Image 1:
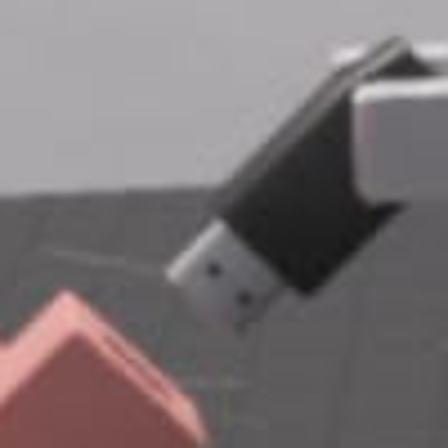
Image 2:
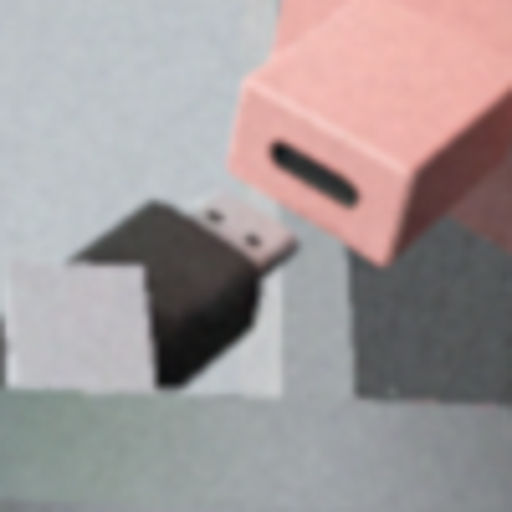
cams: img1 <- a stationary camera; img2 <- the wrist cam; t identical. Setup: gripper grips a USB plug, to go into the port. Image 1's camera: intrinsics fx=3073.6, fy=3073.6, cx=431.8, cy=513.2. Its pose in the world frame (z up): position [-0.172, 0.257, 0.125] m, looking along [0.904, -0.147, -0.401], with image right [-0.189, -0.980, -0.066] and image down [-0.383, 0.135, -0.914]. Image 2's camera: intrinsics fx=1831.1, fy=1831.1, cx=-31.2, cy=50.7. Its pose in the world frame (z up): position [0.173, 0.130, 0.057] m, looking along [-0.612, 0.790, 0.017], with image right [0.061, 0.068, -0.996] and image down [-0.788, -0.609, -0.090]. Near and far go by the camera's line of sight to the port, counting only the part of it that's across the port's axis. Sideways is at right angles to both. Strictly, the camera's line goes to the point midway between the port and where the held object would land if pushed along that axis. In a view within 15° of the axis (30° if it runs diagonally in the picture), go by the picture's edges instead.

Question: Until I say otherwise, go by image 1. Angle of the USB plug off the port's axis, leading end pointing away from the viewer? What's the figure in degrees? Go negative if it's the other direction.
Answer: 0

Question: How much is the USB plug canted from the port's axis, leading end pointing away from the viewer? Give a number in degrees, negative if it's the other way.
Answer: 0

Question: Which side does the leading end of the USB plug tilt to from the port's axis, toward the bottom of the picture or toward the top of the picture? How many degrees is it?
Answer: 1° down

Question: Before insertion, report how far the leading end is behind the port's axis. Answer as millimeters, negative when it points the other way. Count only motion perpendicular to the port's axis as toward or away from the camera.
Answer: 0
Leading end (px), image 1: [200, 306]
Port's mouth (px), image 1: [137, 367]
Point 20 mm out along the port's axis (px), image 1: [303, 207]
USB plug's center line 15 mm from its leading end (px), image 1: [324, 184]
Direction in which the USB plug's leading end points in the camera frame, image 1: [-0.71, 0.69, 0.14]
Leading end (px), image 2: [257, 220]
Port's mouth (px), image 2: [313, 174]
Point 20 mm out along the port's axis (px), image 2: [158, 299]
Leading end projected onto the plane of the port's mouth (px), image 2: [313, 174]
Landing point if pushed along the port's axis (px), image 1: [137, 367]

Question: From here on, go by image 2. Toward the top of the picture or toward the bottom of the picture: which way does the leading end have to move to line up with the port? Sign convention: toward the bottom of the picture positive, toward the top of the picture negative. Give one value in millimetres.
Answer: 0
